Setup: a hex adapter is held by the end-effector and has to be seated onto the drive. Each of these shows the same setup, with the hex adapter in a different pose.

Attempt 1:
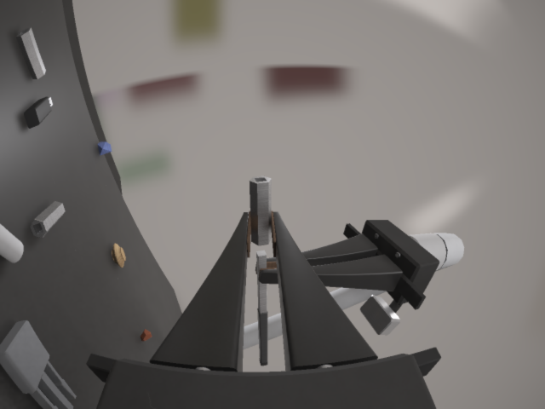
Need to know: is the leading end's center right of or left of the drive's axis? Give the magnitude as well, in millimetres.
0 mm
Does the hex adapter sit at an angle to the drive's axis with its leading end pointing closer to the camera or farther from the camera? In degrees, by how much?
0°
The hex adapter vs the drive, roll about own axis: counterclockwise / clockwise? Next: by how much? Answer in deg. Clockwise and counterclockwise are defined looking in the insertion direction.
0°
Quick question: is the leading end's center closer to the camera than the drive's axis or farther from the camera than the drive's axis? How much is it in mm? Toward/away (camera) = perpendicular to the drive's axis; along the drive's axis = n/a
0 mm
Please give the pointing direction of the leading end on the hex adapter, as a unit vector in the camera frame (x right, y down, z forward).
[0.00, 0.91, 0.42]

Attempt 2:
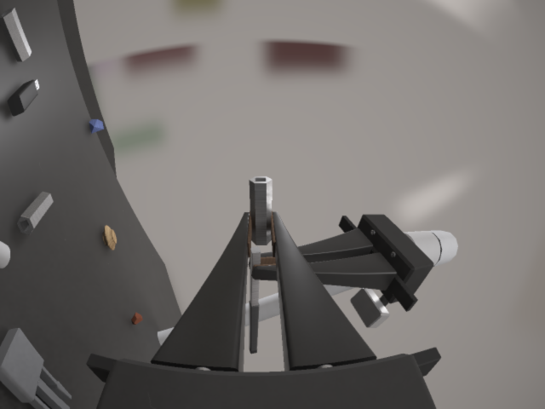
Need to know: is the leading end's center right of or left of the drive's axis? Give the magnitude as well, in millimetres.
right, 4 mm
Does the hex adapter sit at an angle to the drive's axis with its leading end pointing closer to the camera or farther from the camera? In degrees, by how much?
closer, 6°
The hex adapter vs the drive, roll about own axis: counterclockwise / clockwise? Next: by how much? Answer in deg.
clockwise, 14°
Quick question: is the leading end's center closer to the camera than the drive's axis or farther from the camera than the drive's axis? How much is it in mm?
farther, 3 mm
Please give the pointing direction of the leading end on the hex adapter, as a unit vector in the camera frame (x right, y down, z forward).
[0.00, 0.91, 0.42]

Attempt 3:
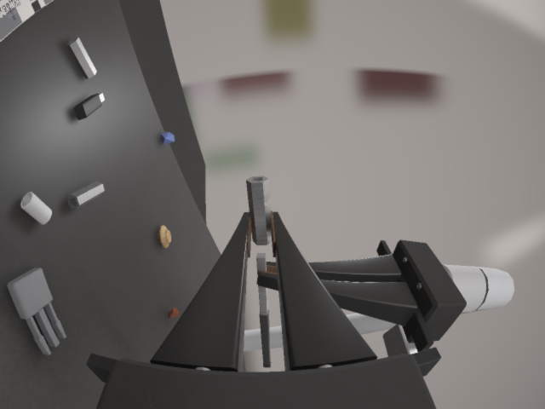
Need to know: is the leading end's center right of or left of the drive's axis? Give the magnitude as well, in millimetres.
right, 2 mm
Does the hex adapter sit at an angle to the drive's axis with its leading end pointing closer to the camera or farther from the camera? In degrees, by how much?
closer, 1°
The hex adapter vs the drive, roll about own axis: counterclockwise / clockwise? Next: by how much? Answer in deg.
counterclockwise, 5°
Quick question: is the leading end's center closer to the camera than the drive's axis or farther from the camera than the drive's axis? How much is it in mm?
farther, 2 mm
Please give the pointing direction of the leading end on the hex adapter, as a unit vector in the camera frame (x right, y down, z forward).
[0.07, 0.91, 0.40]

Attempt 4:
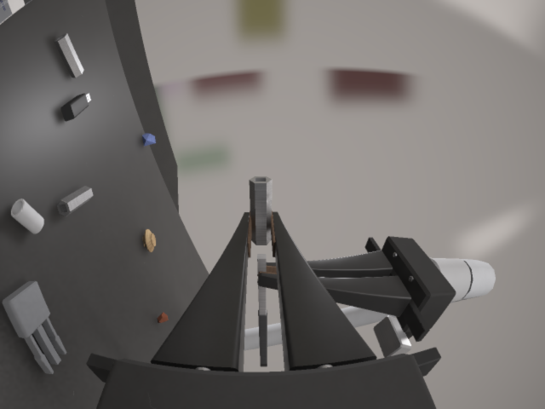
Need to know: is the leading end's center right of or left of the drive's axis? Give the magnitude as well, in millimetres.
0 mm
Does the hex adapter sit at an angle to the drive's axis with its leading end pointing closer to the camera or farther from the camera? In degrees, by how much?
0°
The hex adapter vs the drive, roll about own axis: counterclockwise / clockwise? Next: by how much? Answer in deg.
0°
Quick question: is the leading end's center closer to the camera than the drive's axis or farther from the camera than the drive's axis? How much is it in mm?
0 mm
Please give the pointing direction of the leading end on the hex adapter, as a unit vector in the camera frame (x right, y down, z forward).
[0.00, 0.91, 0.42]

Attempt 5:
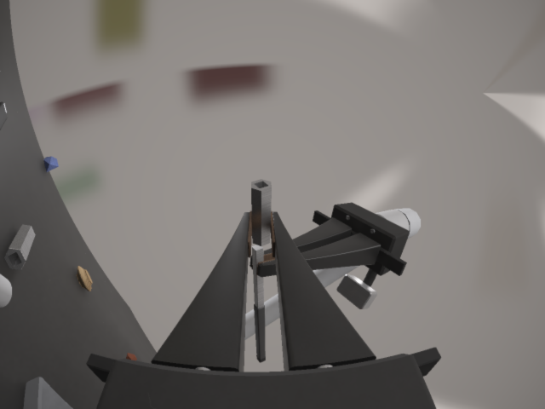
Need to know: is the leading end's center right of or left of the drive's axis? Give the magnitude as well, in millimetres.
right, 3 mm
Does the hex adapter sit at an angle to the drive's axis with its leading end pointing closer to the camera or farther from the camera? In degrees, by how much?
farther, 9°
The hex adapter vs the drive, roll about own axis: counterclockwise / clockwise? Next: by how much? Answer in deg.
counterclockwise, 1°
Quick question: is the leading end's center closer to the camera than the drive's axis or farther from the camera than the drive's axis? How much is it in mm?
closer, 1 mm
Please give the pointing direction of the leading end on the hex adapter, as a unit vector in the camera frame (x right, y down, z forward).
[-0.02, 0.83, 0.56]

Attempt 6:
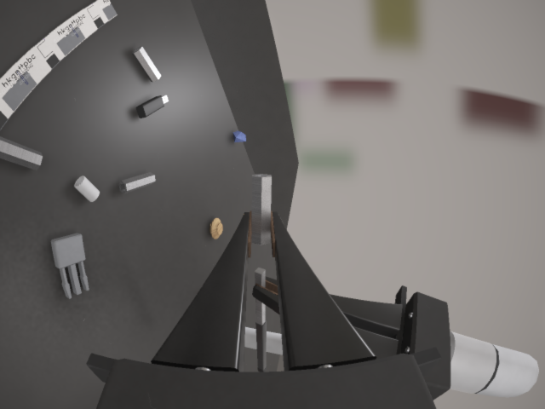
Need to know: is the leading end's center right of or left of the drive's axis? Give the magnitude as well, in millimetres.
right, 1 mm
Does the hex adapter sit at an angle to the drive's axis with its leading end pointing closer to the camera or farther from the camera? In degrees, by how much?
closer, 10°
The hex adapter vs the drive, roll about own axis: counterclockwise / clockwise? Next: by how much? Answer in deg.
clockwise, 1°
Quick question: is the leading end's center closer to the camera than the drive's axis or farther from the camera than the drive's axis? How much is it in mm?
closer, 3 mm
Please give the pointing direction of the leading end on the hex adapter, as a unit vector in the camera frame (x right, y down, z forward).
[-0.02, 0.97, 0.25]

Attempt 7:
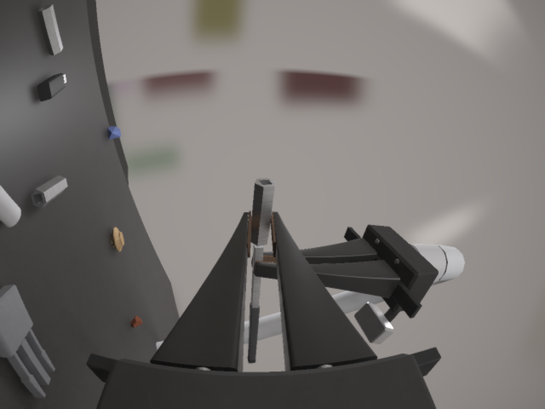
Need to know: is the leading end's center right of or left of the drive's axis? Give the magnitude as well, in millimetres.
0 mm
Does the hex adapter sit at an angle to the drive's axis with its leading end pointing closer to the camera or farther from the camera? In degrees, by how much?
farther, 5°
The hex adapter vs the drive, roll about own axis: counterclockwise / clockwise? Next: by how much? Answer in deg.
counterclockwise, 10°
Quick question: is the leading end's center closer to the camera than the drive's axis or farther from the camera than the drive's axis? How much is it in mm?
0 mm
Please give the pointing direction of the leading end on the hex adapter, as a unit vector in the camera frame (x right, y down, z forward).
[-0.10, 0.87, 0.49]

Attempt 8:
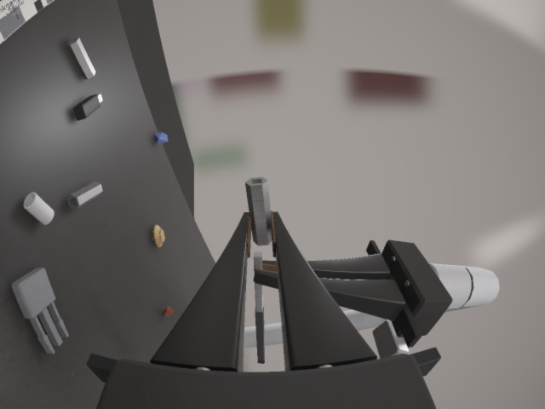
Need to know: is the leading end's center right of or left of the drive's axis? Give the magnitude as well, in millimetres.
right, 4 mm
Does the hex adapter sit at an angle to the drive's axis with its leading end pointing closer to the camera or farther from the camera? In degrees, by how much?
farther, 3°
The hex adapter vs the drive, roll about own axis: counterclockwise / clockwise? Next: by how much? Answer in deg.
counterclockwise, 4°
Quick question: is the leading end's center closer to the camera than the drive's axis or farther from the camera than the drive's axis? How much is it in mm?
closer, 5 mm
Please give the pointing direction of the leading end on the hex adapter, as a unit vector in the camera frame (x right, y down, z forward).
[0.08, 0.88, 0.46]
